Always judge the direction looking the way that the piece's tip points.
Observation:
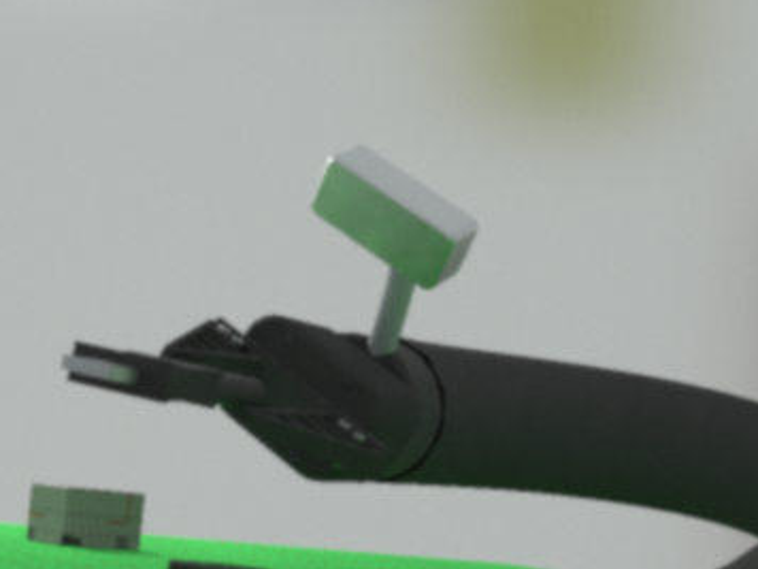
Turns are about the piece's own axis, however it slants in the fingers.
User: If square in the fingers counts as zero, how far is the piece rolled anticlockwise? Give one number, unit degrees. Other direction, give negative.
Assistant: -24.4
